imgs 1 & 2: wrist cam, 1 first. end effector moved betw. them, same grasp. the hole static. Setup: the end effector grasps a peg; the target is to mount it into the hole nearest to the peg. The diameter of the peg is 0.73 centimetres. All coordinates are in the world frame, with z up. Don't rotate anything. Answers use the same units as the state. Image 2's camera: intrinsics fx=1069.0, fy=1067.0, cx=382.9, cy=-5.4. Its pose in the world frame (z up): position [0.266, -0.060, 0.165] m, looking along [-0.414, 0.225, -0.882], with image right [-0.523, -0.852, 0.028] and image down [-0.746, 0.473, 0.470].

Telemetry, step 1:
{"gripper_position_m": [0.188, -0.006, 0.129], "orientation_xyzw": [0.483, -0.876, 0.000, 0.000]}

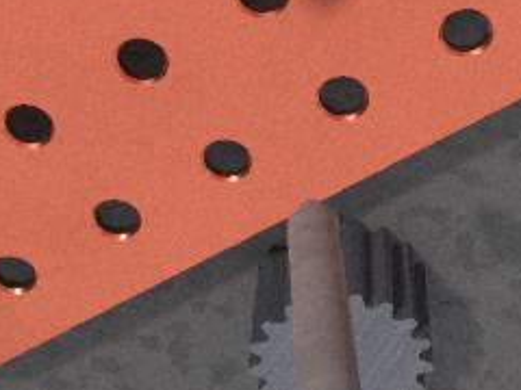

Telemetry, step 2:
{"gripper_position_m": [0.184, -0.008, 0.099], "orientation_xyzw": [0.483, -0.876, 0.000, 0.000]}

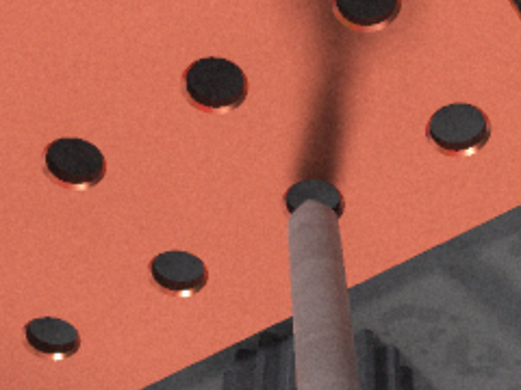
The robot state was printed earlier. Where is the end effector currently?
[0.184, -0.008, 0.099]
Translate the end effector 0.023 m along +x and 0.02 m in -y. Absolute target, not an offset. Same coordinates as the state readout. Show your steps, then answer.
Now at [0.184, -0.008, 0.099]
Move by [0.023, -0.020, 0.000]
x: 0.184 + 0.023 = 0.207
y: -0.008 - 0.020 = -0.028
z: 0.099 + 0.000 = 0.099
Answer: [0.207, -0.028, 0.099]
